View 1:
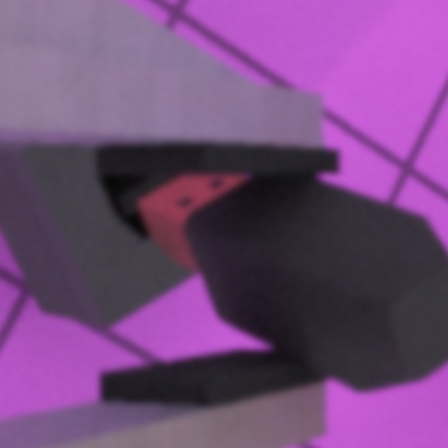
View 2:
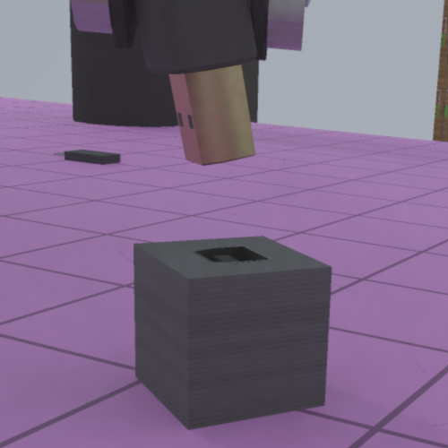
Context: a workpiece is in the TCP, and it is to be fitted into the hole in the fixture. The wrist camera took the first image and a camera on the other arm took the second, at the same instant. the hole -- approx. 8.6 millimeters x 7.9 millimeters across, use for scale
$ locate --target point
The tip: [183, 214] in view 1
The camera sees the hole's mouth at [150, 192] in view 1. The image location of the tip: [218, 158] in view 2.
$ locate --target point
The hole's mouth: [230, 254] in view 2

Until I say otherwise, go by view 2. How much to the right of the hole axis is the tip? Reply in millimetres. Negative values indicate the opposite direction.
-1.7
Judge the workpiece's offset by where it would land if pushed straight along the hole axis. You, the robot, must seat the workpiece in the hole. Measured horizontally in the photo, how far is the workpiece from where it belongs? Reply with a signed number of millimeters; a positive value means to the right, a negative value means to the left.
-1.7 mm
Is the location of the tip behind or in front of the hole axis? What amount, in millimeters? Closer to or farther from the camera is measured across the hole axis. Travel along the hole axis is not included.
2.3 mm behind
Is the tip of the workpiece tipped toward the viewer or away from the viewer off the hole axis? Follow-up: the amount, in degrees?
4° away
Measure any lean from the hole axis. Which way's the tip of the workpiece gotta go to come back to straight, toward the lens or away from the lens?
Toward
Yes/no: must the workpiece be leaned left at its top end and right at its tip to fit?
no
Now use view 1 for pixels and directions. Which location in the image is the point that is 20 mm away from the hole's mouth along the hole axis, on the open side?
[237, 196]
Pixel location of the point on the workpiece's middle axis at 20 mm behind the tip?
[297, 263]
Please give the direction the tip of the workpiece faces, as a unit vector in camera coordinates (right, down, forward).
[-0.52, -0.19, 0.83]
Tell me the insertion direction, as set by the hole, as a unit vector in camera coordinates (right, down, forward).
[-0.46, -0.01, 0.89]
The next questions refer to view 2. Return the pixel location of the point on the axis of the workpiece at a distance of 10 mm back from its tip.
[205, 82]
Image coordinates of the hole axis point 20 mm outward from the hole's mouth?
[232, 104]
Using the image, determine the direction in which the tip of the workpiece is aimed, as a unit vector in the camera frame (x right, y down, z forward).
[0.12, 0.92, 0.38]
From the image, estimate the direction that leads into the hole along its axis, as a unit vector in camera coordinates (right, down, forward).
[-0.06, 0.95, 0.29]
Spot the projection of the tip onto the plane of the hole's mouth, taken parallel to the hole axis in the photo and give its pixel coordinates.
[217, 250]
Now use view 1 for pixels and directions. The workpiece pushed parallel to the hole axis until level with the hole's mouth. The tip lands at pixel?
[131, 210]
